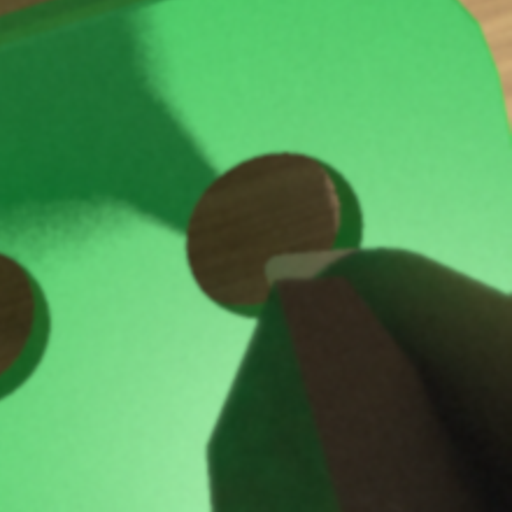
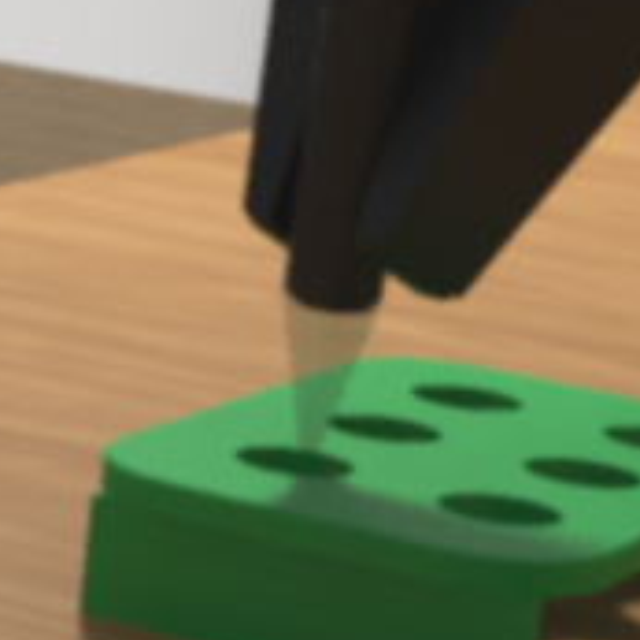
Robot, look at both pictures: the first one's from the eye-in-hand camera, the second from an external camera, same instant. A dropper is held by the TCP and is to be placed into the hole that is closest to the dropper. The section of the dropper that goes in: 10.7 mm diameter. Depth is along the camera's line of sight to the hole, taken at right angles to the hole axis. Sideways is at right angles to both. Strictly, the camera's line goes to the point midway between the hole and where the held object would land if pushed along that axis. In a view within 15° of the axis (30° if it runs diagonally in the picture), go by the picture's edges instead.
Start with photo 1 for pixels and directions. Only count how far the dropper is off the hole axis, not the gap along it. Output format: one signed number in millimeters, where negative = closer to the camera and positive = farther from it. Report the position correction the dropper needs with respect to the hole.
-1.2
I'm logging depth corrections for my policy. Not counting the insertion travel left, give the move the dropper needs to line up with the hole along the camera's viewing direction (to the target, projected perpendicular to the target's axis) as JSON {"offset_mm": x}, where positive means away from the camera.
{"offset_mm": -1.2}
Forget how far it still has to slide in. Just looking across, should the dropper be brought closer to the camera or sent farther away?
closer
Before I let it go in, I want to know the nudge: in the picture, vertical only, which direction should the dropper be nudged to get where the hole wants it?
Up
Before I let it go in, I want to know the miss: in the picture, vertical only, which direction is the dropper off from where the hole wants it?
Down
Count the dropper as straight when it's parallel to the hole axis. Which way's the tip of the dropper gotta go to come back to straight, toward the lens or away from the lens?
Toward
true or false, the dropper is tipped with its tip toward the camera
false
